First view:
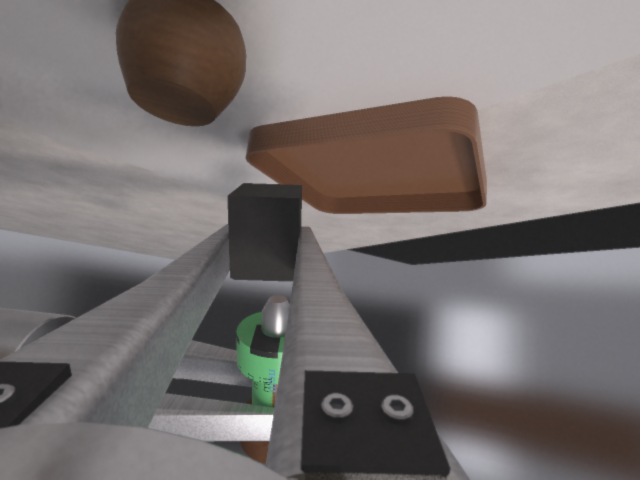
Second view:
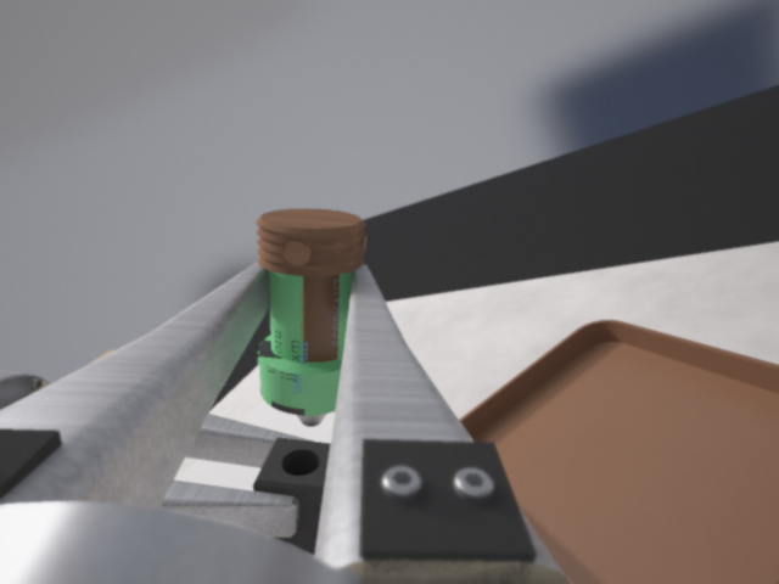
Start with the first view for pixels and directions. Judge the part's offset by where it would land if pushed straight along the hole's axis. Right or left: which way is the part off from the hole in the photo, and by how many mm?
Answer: Right, 5.0 mm
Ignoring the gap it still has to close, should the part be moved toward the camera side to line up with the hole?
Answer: Yes
